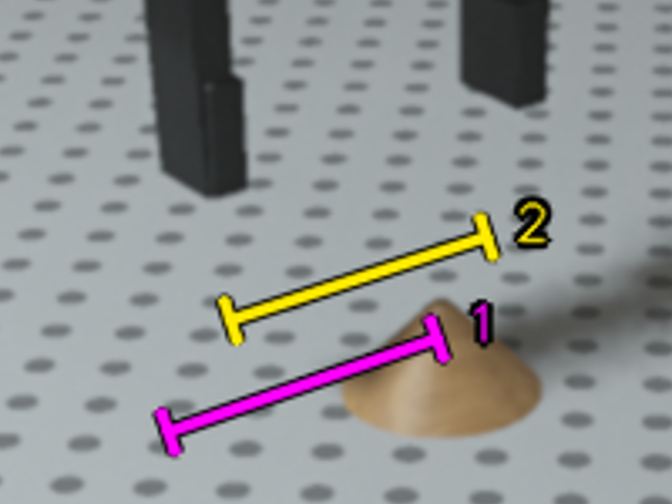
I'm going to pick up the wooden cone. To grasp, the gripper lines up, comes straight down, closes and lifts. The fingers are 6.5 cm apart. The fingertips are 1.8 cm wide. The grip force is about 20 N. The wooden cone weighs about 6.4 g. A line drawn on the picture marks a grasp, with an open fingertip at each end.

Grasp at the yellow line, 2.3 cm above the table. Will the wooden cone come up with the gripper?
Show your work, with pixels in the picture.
Open fingertips: (230, 320) and (486, 236)
Way in: clear.
Between the pads: nothing. They close 0.7 cm short of it.
Answer: No
